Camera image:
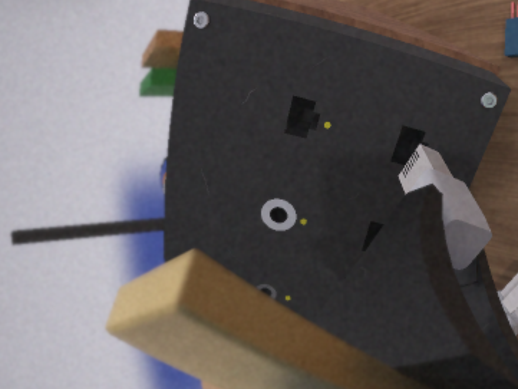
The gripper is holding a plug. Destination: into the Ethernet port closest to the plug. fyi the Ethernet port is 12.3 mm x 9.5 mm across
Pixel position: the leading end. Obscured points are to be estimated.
(418, 163)

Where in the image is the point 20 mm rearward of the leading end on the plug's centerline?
(439, 206)

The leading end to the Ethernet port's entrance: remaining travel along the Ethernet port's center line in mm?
11.1 mm

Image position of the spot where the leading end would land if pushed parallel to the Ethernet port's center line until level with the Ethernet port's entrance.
(415, 149)

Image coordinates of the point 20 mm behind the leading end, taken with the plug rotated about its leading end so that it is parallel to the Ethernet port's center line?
(424, 196)

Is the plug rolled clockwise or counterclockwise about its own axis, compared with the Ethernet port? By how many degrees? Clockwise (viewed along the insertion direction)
13.2 deg clockwise

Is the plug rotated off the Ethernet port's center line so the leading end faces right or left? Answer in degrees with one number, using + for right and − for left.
-8.7

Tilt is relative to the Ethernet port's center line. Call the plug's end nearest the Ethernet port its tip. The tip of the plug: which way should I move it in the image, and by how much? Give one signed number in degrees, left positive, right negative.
-8.7°

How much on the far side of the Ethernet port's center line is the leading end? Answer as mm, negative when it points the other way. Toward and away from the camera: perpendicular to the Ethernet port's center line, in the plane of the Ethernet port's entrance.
+1.3

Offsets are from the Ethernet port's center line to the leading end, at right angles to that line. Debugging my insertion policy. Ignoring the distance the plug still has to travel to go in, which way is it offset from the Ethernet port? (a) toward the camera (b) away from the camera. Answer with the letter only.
b

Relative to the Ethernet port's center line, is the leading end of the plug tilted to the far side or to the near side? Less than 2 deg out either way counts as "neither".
near side

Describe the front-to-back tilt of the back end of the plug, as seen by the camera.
Leaning away from the camera
